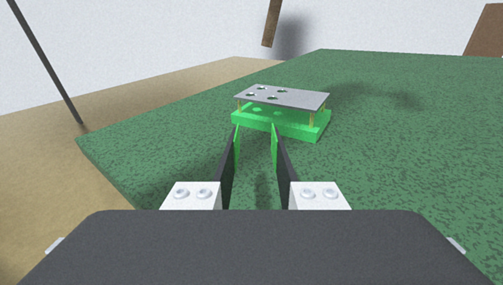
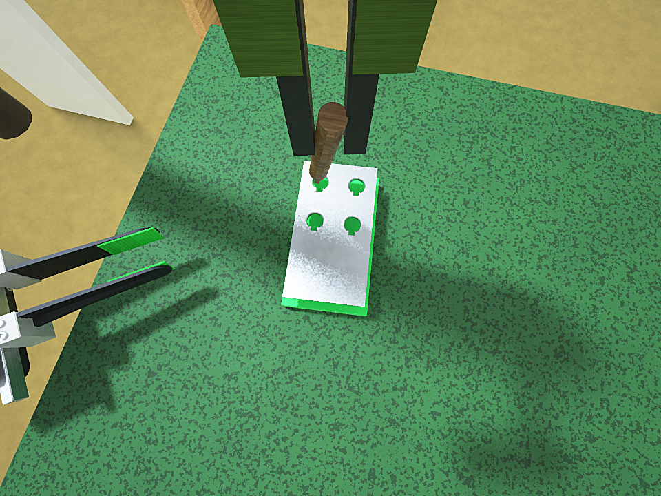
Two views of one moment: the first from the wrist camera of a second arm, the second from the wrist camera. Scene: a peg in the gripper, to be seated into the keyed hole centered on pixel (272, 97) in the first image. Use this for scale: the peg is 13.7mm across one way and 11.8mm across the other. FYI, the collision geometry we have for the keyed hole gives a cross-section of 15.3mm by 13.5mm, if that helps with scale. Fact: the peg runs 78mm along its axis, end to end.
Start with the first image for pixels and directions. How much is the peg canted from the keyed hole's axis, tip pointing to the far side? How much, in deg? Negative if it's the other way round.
-2
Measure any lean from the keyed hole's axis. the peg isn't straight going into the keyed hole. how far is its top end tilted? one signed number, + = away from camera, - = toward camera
+2°
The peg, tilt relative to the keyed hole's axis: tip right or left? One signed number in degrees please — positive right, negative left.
-15
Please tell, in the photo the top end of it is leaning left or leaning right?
right
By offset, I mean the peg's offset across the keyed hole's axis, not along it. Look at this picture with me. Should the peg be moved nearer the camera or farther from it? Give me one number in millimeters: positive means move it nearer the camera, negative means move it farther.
+9 mm
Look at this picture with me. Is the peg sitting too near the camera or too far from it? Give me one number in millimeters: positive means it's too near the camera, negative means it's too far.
-9 mm
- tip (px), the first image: (265, 46)
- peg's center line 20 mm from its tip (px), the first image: (269, 27)
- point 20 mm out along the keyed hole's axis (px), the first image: (271, 82)
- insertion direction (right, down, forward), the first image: [0.05, 0.85, 0.53]
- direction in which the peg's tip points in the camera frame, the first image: [-0.21, 0.84, 0.50]
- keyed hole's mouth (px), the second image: (314, 220)
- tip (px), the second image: (318, 171)
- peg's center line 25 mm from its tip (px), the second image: (321, 159)
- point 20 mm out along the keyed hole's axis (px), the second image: (313, 211)
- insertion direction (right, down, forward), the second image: [0.01, 0.26, 0.97]
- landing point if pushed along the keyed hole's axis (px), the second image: (322, 208)
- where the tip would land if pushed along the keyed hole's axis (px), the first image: (266, 95)
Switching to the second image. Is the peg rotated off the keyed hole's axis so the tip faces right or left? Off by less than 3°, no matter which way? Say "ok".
left
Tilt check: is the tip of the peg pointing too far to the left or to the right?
left
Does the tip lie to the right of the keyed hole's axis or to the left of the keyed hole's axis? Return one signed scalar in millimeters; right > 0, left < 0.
7
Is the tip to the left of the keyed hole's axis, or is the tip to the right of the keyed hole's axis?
right
